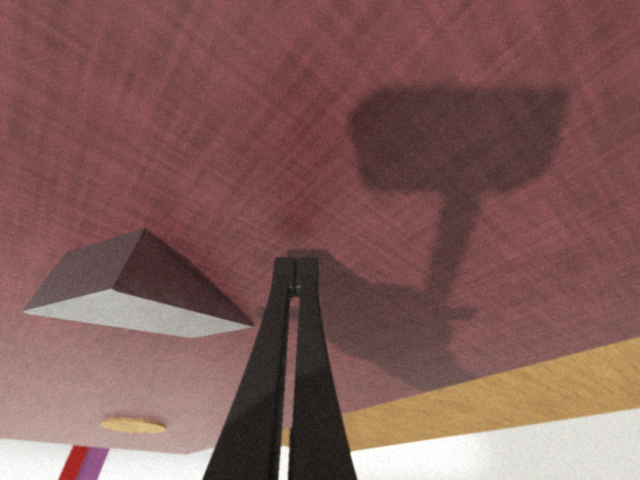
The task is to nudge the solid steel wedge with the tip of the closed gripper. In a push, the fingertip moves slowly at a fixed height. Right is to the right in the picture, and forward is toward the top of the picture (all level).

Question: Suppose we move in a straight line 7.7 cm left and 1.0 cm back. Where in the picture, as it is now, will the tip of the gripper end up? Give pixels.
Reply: (135, 275)

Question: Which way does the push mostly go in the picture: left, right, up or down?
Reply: left

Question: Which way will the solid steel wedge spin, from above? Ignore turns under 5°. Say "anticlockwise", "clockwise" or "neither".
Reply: anticlockwise

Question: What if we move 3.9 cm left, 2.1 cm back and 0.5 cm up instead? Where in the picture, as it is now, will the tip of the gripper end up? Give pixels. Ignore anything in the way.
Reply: (220, 296)

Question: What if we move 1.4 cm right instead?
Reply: (327, 262)
